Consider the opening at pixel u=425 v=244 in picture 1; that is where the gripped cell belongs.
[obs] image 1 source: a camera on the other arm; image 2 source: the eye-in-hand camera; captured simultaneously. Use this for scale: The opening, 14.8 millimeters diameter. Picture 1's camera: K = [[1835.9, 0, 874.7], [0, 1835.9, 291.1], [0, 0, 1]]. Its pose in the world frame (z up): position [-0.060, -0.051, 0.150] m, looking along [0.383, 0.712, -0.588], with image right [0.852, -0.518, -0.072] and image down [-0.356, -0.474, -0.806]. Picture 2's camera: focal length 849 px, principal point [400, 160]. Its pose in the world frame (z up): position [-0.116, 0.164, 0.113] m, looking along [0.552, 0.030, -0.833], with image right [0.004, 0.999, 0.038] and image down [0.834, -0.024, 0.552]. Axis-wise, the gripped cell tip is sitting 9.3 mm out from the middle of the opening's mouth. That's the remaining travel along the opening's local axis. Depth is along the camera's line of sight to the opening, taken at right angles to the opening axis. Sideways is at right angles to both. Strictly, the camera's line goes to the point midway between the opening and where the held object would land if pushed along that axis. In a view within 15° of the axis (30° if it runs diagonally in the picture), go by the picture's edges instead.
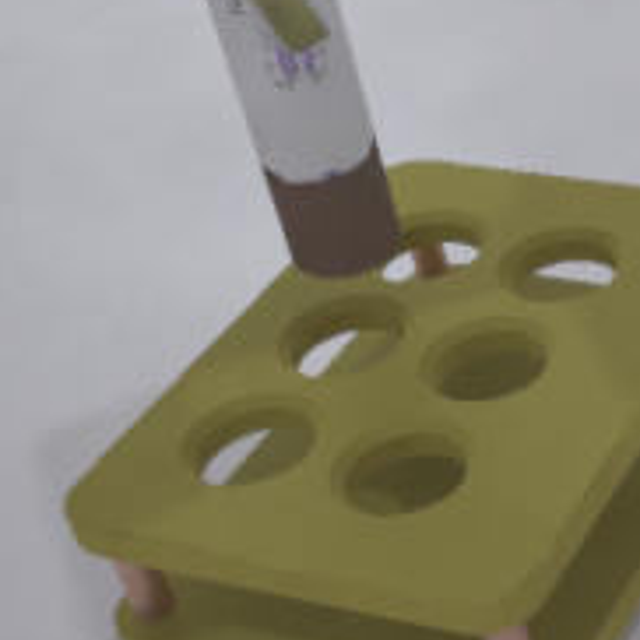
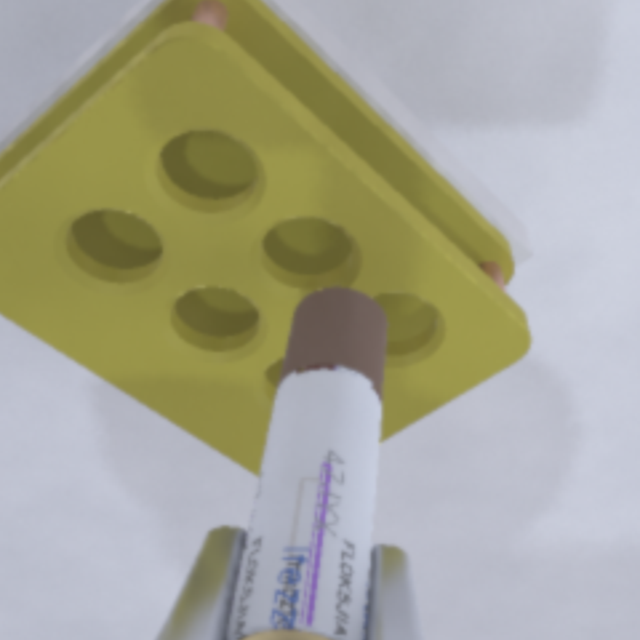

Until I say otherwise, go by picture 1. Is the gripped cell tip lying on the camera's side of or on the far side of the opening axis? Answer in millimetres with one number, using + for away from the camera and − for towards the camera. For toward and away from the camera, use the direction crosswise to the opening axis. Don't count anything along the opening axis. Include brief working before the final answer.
Picture 1: leading end at [347, 245], opening at [425, 244]
Picture 2: leading end at [340, 321], opening at [393, 331]
Let g be the gap along the axis, d the offset away from picture 1's camera, and s the offset to the right in picture 1
s ≈ -9.9 mm
In picture 1 it looks 2.2 mm out along the axis: 0.85 g + 0.53 d + 0.01 s = 2.2
In picture 2 it looks -8.0 mm across the axis (right is positive): 0.98 d - 0.21 s = -8.0
Solving: g = 9.1 mm, d = -10.3 mm
Answer: -10.3
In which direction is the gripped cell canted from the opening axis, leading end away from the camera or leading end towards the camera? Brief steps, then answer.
If it were straight, the gripped cell would be seen about 58° from end-on
It's seen about 54° from end-on
Its rear end leans 58 - 54 = 4° towards the camera, so its leading end points away from the camera
Answer: away
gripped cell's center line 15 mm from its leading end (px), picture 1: [319, 152]
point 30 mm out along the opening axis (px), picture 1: [375, 53]
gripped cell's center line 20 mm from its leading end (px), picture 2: [325, 427]
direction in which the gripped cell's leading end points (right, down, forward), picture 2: [0.04, -0.54, 0.84]
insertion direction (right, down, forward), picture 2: [-0.04, -0.55, 0.83]
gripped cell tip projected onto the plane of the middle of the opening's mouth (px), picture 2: [341, 280]
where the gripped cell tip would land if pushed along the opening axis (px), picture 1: [364, 302]
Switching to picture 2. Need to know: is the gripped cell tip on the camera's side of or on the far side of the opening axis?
camera's side
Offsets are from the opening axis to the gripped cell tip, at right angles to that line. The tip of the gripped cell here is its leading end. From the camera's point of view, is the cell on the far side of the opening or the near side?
The near side
